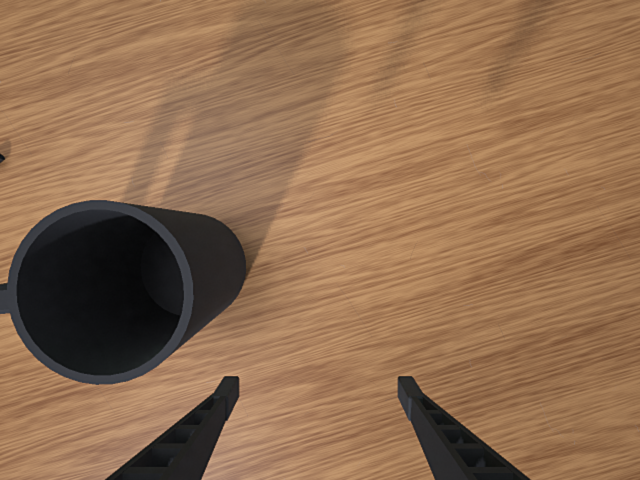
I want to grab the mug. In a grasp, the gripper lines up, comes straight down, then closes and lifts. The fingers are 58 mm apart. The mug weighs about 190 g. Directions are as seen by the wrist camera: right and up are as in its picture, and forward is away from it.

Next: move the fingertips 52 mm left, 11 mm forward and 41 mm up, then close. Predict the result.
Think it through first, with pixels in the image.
Open fingertips: [116, 271] and [260, 271]
Their height above the table: 78 mm
Way in: clear.
The fingers overlap it by 10 mm from their tips.
Width at the pads: 4 mm
Once gripped, the pads press on it head-on.
Weight: about 190 g
Center of mass: [151, 276], 39 mm horizontally from the middle of where it's gripped
The pads can hold that.
Answer: It's held firmly, and lifts cleanly.
